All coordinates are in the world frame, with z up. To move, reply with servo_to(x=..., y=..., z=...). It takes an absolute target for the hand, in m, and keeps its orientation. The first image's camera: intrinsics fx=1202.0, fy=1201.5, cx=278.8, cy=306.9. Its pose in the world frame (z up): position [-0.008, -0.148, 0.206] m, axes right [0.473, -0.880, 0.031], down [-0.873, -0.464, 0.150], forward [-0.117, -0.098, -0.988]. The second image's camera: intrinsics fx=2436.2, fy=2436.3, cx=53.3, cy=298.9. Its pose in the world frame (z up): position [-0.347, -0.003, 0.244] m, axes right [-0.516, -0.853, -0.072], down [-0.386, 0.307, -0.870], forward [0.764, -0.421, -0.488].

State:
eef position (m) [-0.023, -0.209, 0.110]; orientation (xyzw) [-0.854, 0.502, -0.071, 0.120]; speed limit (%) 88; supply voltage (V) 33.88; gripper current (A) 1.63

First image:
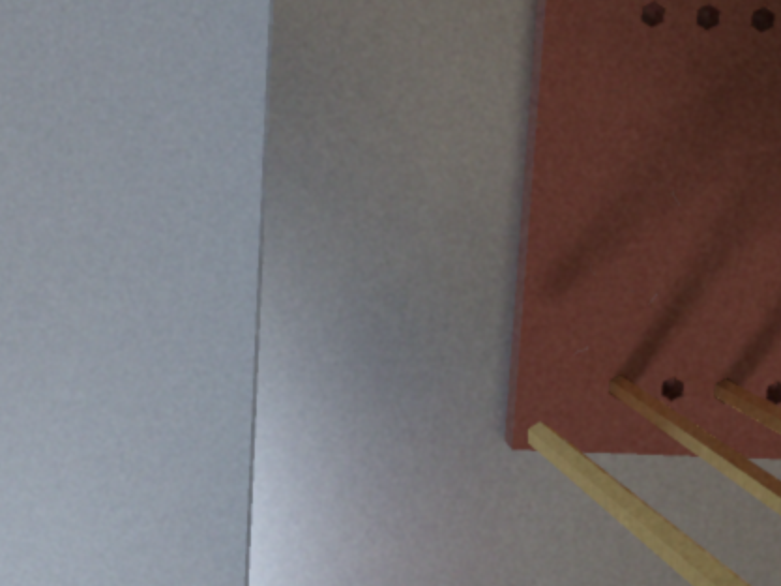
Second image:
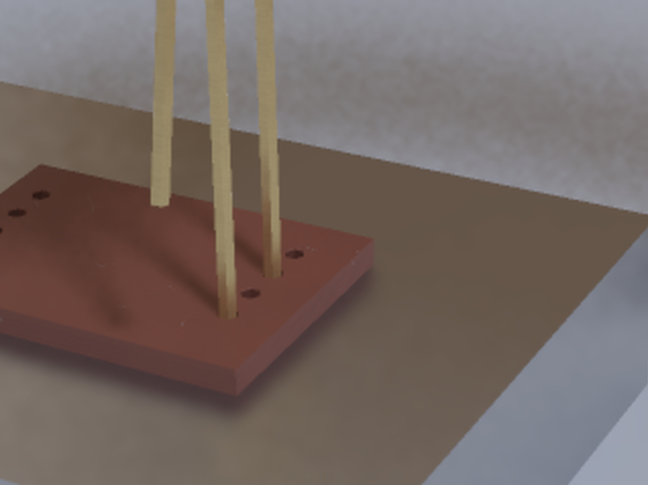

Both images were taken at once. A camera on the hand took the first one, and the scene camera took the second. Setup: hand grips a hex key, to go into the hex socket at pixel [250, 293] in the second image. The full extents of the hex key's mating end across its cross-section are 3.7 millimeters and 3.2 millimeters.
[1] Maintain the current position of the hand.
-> servo_to(x=-0.023, y=-0.209, z=0.110)
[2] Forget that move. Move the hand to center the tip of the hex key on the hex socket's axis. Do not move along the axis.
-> servo_to(x=-0.010, y=-0.236, z=0.110)
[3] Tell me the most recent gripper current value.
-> 1.63 A
